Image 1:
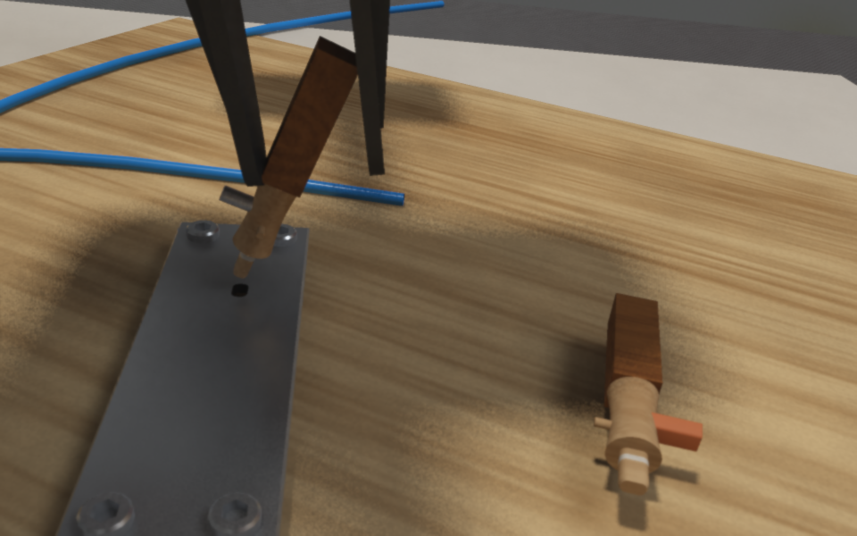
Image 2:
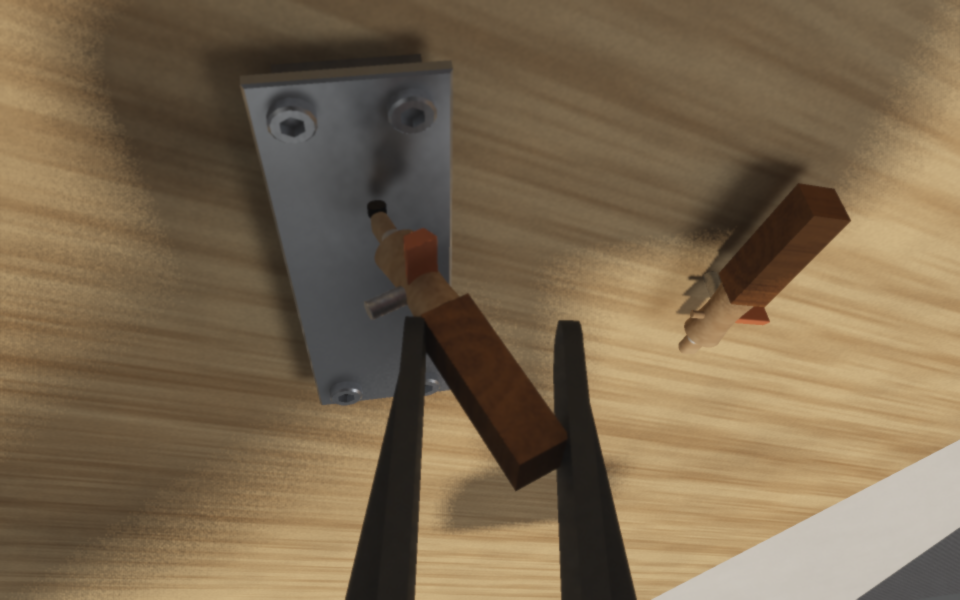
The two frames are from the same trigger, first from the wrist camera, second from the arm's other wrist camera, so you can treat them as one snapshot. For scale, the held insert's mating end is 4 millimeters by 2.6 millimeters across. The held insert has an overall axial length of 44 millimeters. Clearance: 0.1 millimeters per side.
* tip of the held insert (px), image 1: (239, 272)
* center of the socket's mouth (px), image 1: (240, 290)
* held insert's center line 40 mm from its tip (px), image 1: (329, 74)
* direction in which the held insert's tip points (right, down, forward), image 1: [-0.46, 0.78, 0.43]
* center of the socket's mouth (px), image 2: (377, 209)
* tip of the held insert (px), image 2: (377, 220)
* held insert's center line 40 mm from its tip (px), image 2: (524, 438)
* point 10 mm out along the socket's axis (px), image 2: (382, 262)
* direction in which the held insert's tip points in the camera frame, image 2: [-0.51, -0.71, 0.49]
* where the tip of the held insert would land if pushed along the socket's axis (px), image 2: (376, 204)
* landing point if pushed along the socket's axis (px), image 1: (240, 286)

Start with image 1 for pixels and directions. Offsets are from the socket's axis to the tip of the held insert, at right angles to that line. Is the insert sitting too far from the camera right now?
Yes

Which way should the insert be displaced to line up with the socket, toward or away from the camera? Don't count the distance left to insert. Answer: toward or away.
toward

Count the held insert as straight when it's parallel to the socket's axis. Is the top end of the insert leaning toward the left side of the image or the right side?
Right side

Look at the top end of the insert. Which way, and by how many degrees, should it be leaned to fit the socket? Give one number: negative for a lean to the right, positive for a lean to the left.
+22°

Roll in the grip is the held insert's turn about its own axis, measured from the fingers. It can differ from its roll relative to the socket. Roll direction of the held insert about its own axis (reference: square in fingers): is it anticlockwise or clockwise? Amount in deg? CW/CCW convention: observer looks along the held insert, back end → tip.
0°
